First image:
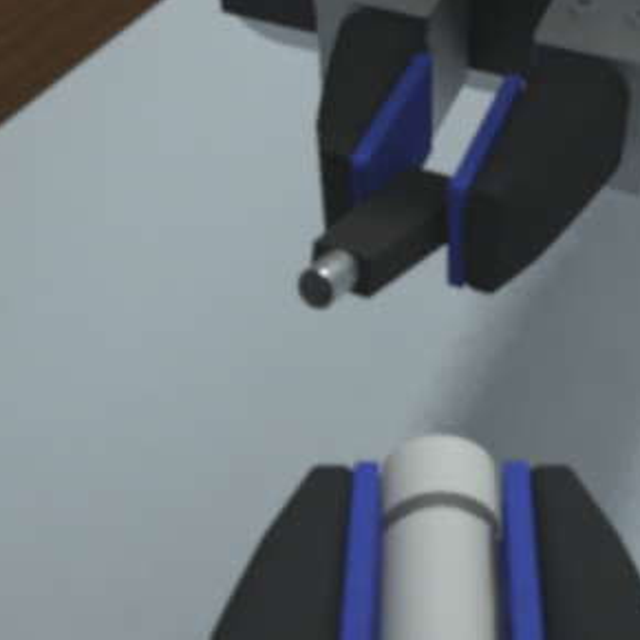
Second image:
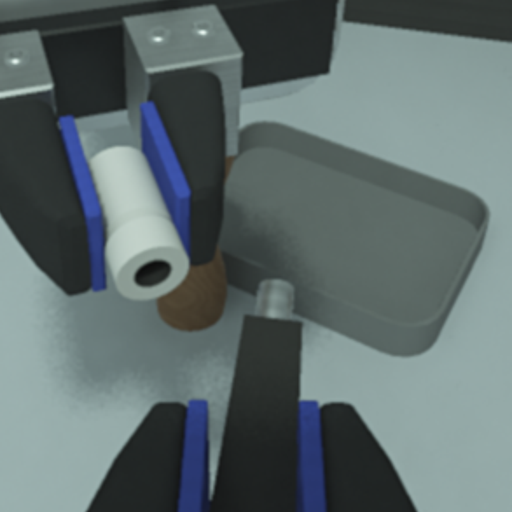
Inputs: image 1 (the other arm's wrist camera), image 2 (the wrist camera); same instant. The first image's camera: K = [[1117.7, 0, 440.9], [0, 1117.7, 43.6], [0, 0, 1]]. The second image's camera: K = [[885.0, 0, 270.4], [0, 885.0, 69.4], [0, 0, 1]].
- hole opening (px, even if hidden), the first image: [437, 474]
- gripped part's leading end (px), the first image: [315, 289]
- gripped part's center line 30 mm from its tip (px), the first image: [438, 196]
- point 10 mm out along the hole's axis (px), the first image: [435, 393]
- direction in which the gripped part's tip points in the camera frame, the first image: [-0.42, 0.20, -0.89]
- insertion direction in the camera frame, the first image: [0.02, 0.50, -0.86]
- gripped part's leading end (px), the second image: [276, 286]
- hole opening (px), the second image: [152, 273]
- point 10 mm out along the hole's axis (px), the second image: [173, 328]
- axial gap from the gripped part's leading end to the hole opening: 1.52 cm
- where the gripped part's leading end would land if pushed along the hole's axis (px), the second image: [236, 206]
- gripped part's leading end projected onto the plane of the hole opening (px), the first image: [303, 405]
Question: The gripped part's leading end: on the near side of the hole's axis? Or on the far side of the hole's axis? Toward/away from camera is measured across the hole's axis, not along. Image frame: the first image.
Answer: near side
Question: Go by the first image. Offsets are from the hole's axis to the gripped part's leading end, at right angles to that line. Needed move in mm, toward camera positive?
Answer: -9.0 mm
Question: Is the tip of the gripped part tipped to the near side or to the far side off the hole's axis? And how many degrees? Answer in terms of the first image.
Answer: near side, 16°
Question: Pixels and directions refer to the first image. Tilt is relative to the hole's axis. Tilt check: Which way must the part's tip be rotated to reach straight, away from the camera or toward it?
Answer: The tip must be rotated 16° away from the camera.
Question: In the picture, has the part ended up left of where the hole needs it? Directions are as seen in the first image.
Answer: Yes
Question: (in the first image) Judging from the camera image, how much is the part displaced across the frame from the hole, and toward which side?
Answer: 12.8 mm toward the left
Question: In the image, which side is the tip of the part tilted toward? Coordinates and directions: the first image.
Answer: Left
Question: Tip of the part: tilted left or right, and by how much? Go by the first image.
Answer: Left by 27°
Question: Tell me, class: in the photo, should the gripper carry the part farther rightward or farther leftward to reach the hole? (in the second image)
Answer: It should carry it farther leftward.
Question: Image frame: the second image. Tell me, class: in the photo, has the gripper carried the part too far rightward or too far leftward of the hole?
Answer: It has carried it too far rightward.
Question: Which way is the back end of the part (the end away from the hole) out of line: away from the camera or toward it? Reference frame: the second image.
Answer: Away from the camera
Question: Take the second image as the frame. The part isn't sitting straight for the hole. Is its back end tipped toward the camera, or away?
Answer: Away
